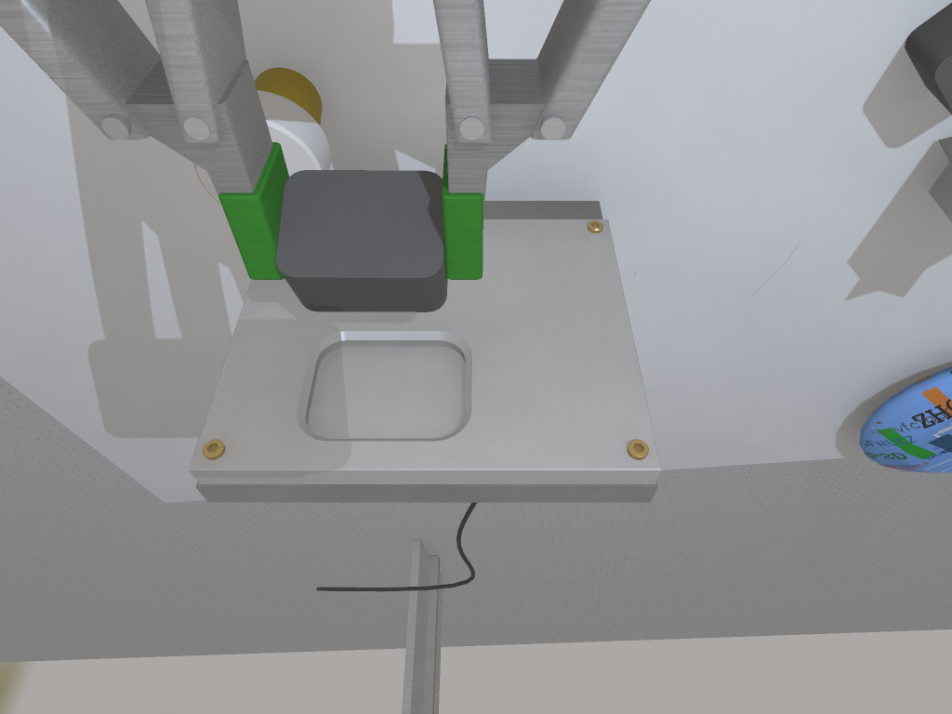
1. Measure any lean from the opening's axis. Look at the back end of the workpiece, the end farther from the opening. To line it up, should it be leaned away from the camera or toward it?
Away

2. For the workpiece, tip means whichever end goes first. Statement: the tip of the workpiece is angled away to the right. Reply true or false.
true

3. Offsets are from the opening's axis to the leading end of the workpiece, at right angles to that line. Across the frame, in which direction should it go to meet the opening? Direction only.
left

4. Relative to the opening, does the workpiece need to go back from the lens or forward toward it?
Forward toward the lens, 15 mm.
